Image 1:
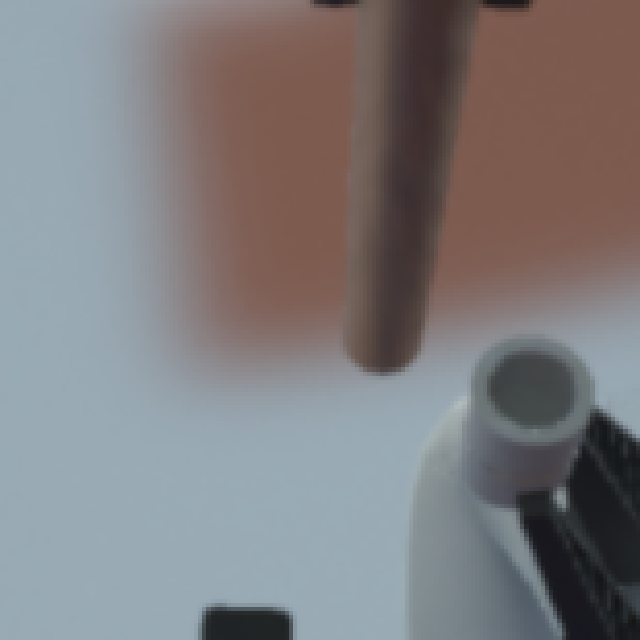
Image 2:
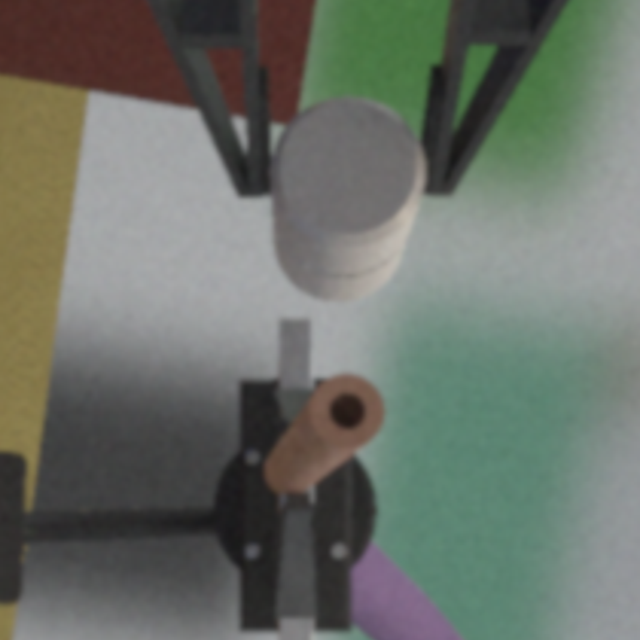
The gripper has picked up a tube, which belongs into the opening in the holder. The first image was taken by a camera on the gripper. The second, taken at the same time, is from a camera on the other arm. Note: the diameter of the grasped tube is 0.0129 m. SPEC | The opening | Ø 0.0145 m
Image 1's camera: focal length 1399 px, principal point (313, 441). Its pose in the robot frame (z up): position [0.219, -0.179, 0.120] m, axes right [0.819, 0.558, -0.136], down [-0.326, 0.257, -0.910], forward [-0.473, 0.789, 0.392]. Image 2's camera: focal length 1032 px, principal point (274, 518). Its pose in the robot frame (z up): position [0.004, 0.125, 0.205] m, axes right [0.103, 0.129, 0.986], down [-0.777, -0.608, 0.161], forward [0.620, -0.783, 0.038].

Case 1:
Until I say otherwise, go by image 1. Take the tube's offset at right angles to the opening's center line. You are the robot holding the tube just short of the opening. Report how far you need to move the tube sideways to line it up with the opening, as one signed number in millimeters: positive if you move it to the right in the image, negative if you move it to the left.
+25.7 mm
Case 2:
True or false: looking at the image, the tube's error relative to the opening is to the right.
False
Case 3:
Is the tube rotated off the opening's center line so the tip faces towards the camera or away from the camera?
Away
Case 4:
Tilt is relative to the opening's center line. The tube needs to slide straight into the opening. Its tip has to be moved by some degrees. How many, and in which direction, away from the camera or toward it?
6 degrees, toward the camera.
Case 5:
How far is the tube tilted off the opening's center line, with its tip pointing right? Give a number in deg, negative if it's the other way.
-1
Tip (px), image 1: (382, 338)
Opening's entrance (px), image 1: (533, 389)
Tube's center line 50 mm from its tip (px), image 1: (400, 170)
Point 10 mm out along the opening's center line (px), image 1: (541, 358)
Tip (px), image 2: (347, 411)
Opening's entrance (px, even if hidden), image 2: (338, 238)
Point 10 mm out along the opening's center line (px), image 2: (335, 258)
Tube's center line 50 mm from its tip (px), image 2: (310, 449)
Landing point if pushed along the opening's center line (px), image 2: (351, 397)
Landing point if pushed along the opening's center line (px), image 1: (379, 375)
